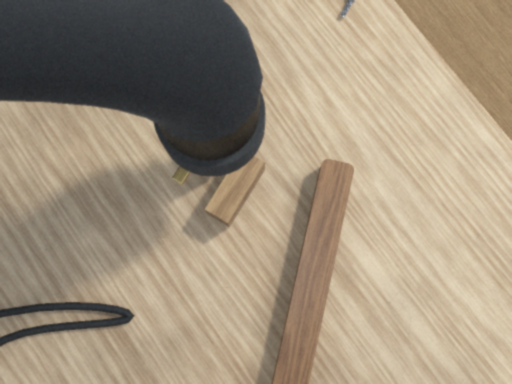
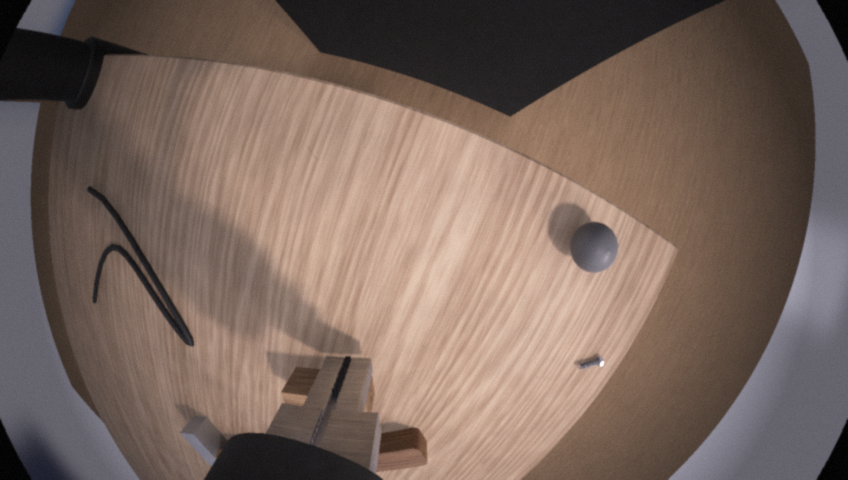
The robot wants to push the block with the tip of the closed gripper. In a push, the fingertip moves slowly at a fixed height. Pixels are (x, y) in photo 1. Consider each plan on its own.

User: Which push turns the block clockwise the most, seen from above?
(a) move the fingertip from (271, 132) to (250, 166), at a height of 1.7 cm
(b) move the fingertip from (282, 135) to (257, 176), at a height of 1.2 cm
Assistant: (b)

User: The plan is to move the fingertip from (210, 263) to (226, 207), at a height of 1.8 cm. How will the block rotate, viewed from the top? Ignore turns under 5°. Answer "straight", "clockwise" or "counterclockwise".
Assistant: straight

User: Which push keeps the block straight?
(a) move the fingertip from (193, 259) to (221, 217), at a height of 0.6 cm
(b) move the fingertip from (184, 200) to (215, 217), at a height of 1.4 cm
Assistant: (a)

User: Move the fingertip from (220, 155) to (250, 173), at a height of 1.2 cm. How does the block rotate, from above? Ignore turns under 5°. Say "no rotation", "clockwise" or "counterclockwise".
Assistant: clockwise

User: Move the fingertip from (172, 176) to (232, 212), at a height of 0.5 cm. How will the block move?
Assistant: It slides, and turns counterclockwise by about 35° (seen from above).

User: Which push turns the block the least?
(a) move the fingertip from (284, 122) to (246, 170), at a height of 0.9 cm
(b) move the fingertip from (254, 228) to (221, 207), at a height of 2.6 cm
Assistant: (a)
